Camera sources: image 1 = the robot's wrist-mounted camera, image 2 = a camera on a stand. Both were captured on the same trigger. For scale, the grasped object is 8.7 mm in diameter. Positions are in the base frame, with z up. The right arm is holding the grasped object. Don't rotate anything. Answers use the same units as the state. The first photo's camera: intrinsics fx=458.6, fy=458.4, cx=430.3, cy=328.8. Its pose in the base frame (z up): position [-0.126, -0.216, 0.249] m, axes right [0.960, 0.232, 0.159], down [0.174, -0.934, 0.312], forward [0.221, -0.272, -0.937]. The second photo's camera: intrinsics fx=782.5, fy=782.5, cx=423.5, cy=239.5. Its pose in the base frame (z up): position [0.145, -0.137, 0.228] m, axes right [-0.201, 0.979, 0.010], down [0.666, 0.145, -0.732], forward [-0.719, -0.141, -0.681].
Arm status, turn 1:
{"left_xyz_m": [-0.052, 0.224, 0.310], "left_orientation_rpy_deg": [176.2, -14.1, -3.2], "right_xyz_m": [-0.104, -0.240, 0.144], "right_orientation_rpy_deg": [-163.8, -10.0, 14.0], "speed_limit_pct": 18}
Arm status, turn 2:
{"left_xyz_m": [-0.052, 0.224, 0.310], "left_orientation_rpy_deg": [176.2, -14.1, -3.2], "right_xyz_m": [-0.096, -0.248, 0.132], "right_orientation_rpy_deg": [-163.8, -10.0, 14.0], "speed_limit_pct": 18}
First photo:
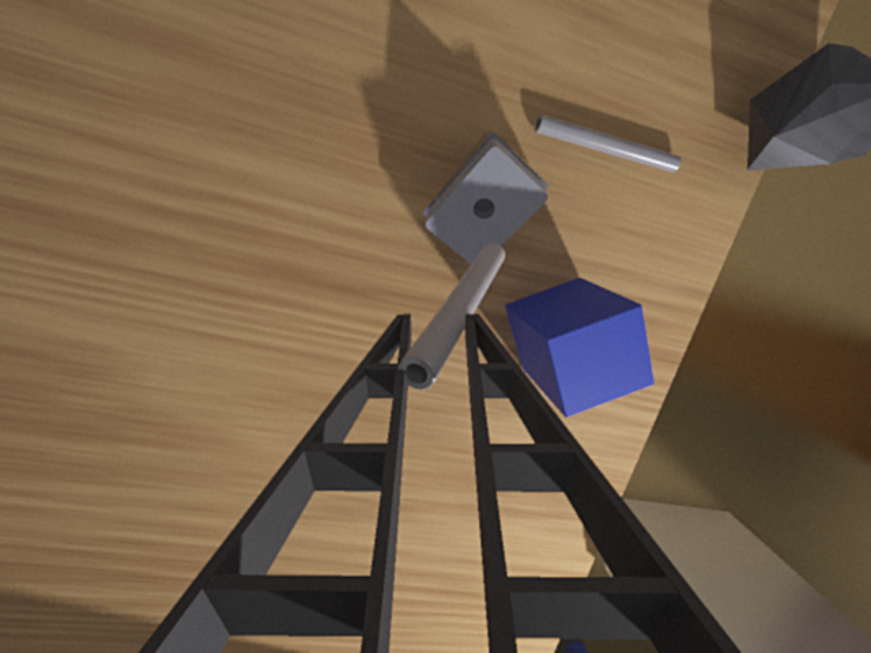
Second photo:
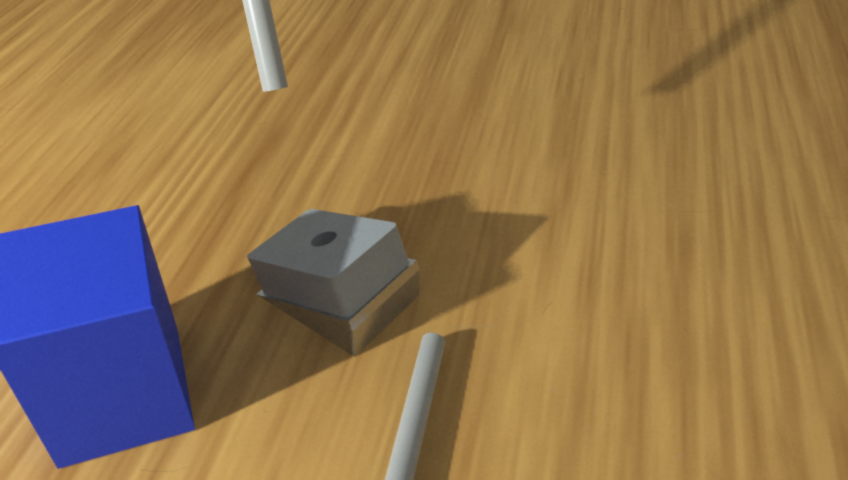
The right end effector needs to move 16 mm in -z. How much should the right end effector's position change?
[0.000, 0.000, -0.016]
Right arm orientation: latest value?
[-163.8, -10.0, 14.0]
